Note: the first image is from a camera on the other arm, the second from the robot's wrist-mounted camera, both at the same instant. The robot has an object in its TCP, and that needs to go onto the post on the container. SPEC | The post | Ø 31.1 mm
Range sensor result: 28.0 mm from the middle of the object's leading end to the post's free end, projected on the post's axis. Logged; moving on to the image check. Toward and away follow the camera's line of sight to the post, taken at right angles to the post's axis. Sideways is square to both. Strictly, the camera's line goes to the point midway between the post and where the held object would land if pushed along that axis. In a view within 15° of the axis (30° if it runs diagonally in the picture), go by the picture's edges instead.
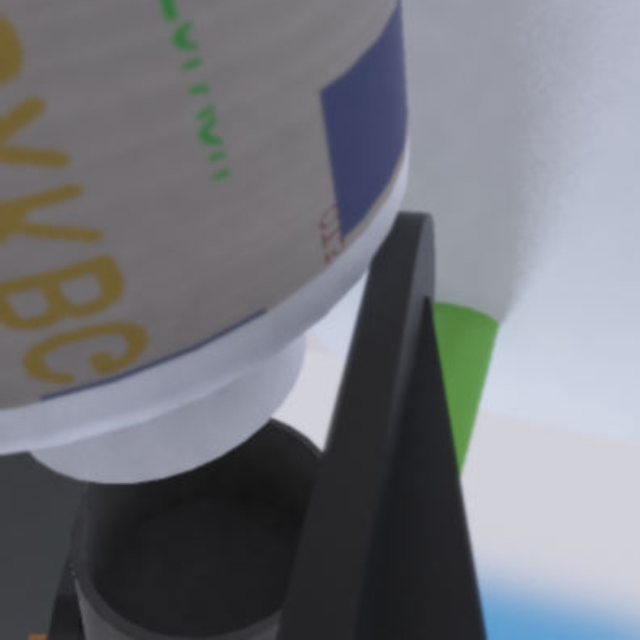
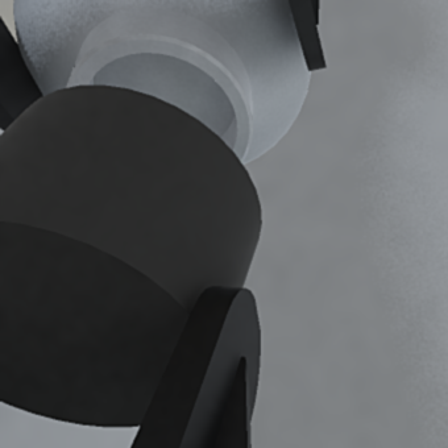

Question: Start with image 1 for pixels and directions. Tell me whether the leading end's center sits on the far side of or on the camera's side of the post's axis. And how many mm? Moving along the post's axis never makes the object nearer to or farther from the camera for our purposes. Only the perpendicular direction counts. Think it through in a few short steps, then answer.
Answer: Image 1: leading end at (216, 514), post at (167, 361)
Image 2: leading end at (141, 198), post at (163, 123)
Let g be the gap along the axis, d the offset away from image 1's camera, and s the offset to the right in image 1
s ≈ -1.8 mm
In image 1 it looks 21.7 mm out along the axis: 0.68 g - 0.73 d - 0.01 s = 21.7
In image 2 it looks 11.0 mm out along the axis: 0.51 g + 0.86 d + 0.1 s = 11.0
Solving: g = 28.0 mm, d = -3.6 mm
So: 3.6 mm to the camera's side

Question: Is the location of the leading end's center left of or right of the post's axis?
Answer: left
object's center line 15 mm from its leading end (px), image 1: (213, 566)
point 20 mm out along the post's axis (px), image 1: (207, 456)
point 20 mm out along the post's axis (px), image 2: (153, 188)
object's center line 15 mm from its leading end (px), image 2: (100, 268)
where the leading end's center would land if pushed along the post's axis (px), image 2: (157, 103)
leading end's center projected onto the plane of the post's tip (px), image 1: (160, 389)
